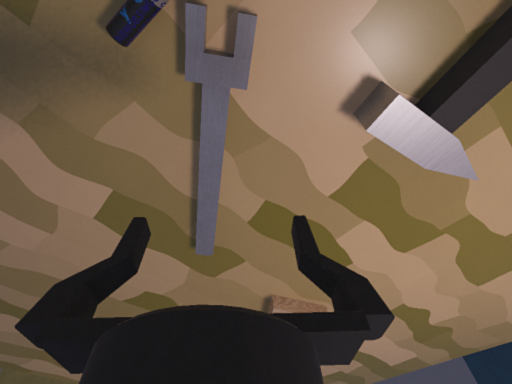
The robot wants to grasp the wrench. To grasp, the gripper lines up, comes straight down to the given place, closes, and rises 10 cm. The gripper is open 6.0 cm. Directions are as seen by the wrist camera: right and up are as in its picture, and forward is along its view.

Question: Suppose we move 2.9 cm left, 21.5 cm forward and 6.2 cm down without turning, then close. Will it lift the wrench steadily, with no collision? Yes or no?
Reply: No

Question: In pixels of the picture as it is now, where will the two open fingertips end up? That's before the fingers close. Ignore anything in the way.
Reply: (194, 255) and (244, 254)
